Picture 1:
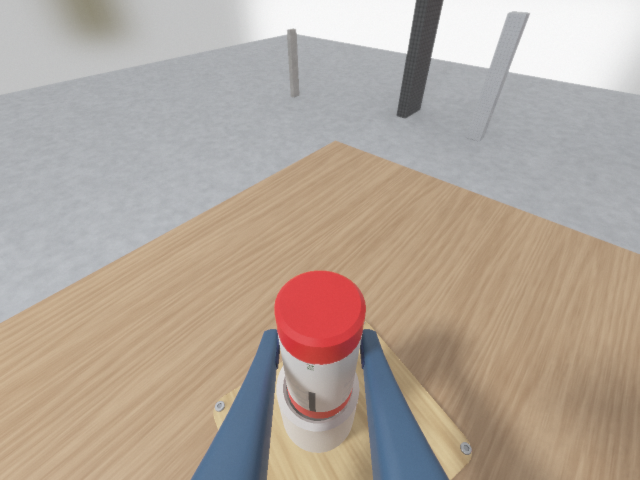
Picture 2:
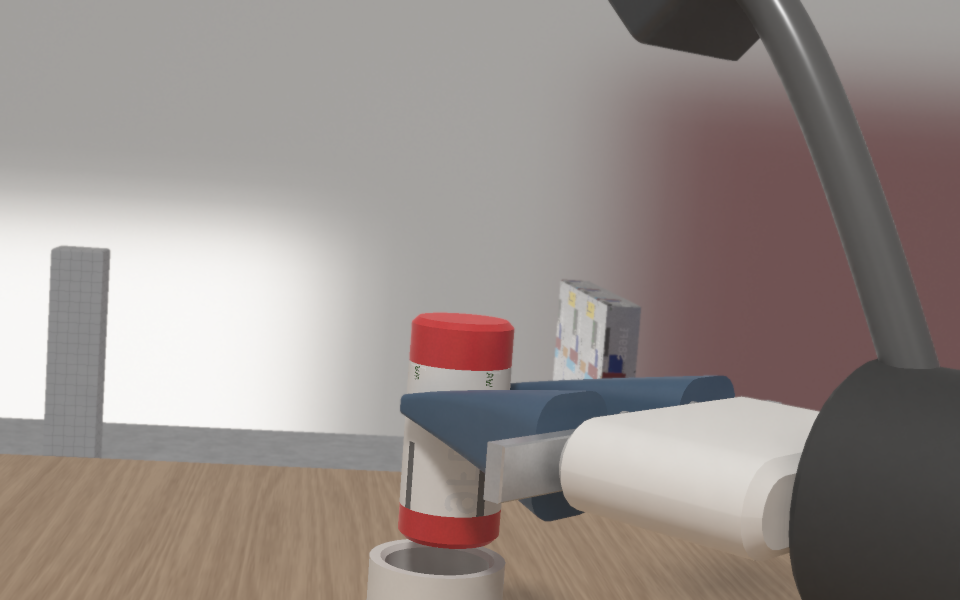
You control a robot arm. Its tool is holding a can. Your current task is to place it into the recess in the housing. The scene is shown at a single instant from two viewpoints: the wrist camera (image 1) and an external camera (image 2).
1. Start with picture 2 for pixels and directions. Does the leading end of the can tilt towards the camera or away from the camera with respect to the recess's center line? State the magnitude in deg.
0 deg

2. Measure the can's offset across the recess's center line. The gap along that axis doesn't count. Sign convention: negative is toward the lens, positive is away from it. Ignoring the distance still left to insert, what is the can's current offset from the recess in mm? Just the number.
-1.4

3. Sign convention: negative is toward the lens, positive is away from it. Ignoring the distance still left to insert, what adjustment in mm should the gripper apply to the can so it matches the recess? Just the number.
1.4
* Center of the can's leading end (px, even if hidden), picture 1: x=319, y=384
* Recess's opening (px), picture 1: x=317, y=384
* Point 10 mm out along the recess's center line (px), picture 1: x=317, y=376
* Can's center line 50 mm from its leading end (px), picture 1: x=320, y=334
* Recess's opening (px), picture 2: x=437, y=557
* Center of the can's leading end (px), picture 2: x=448, y=536
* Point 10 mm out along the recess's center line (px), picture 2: x=439, y=528
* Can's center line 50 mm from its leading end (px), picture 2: x=458, y=386
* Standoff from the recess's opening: 7.9 mm
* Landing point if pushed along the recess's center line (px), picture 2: x=446, y=559
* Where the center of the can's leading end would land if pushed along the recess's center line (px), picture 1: x=319, y=390
